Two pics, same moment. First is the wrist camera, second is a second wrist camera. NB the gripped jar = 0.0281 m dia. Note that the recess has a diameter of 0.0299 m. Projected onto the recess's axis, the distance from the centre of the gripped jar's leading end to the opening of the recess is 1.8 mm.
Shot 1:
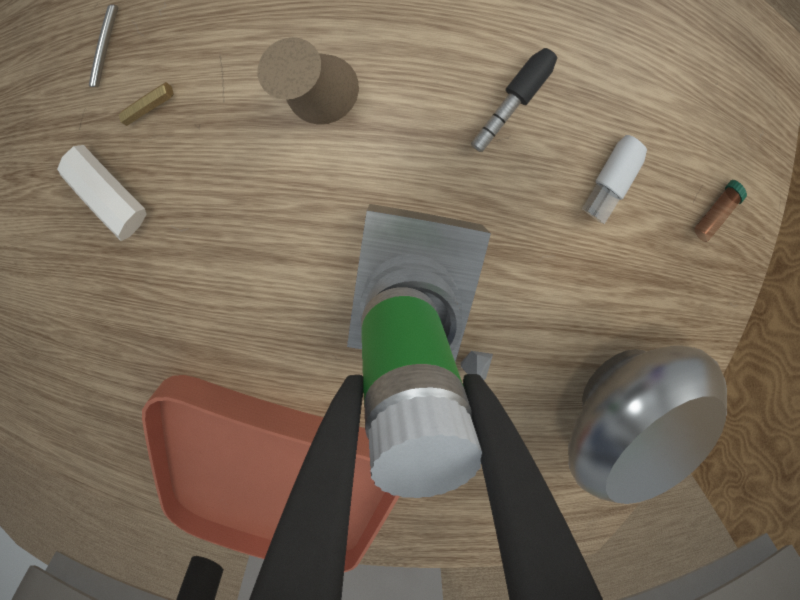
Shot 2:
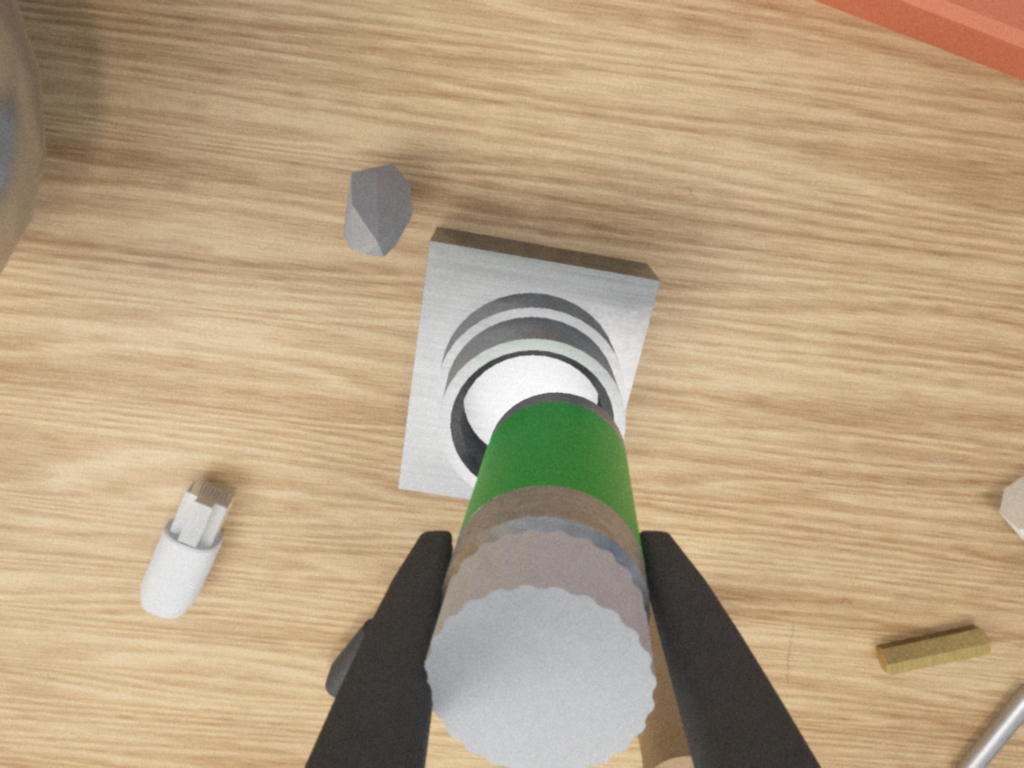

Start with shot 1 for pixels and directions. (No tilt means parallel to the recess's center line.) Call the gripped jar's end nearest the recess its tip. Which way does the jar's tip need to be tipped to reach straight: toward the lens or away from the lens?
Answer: Away from the lens, by 6.0°.
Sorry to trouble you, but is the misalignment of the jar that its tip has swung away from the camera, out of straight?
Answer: No
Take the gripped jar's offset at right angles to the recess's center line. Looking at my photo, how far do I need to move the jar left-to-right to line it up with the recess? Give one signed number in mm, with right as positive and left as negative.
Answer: +4.8 mm
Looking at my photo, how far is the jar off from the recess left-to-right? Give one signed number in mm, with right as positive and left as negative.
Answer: -4.8 mm
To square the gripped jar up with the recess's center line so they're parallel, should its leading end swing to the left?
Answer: No
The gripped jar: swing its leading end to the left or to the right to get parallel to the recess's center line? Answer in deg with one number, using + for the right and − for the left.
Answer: 5.0
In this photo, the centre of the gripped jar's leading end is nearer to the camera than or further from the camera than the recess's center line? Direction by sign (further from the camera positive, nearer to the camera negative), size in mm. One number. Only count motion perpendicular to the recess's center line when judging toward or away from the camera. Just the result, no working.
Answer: -5.4
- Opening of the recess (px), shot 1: [412, 328]
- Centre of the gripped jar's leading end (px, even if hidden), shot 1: [399, 318]
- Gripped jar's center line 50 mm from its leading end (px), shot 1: [418, 420]
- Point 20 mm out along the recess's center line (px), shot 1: [414, 356]
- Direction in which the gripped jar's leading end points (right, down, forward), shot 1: [-0.09, -0.49, 0.87]
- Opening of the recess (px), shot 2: [532, 426]
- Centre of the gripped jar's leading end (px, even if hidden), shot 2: [556, 452]
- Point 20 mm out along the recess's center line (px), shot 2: [535, 477]
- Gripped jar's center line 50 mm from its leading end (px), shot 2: [545, 599]
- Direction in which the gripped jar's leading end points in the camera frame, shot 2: [0.09, -0.31, 0.95]
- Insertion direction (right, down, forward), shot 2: [0.00, -0.40, 0.92]
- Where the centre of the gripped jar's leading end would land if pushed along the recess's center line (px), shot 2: [556, 448]
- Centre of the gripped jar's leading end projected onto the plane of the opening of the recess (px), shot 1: [399, 316]
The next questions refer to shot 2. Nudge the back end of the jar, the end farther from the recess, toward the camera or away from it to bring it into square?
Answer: Away from it
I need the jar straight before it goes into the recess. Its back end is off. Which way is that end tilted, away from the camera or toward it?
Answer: Toward the camera.
